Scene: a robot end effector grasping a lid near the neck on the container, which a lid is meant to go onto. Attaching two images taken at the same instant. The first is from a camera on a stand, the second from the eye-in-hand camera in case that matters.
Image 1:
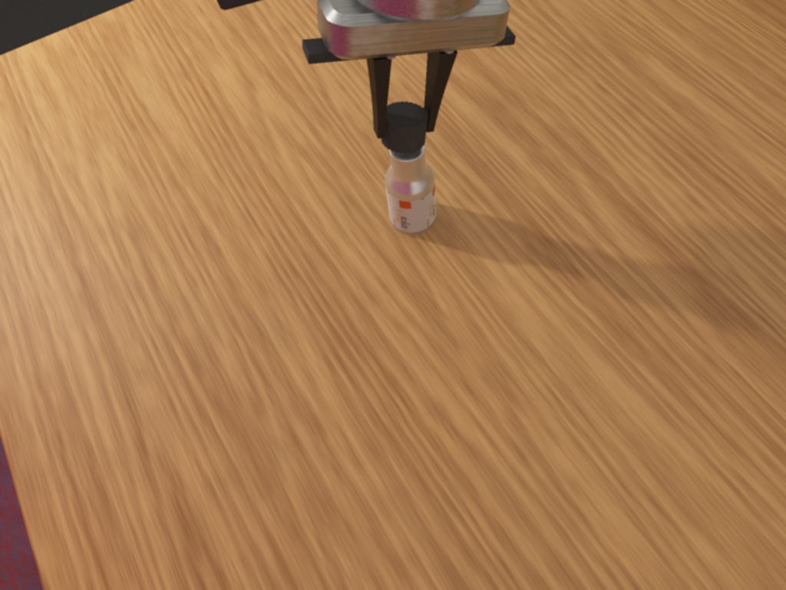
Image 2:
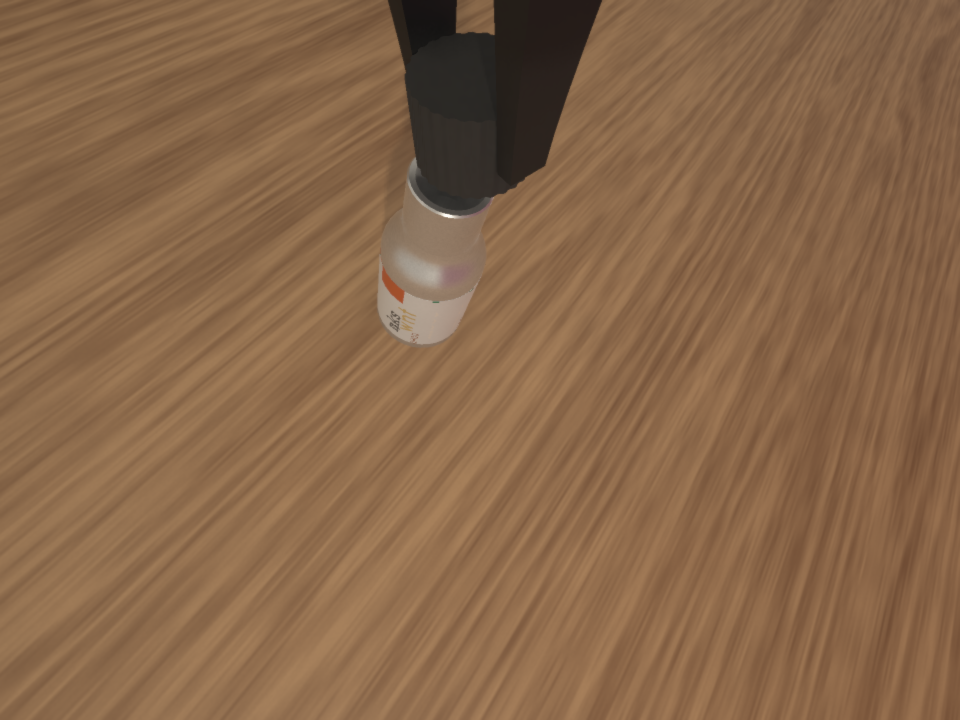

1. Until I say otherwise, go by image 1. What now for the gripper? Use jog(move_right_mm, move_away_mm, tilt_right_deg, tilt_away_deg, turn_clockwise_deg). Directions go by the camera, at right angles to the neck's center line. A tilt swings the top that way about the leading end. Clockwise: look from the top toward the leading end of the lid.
jog(2.3, 3.1, -8, -11, 0)
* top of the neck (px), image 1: [407, 147]
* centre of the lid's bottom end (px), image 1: [403, 140]
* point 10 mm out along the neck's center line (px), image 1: [406, 136]
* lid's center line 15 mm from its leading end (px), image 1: [404, 120]
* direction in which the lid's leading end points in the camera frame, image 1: [-0.06, 0.66, 0.75]
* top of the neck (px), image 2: [452, 180]
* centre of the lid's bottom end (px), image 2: [474, 154]
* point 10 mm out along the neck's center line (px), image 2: [459, 150]
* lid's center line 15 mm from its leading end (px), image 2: [474, 96]
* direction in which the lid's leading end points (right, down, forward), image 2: [-0.02, 0.41, 0.91]
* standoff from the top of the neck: 10.5 mm
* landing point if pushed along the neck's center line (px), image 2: [465, 185]
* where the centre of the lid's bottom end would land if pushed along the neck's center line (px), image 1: [404, 151]
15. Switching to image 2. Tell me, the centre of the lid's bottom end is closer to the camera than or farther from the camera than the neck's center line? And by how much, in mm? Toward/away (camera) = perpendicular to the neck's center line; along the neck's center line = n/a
closer, 0.1 mm
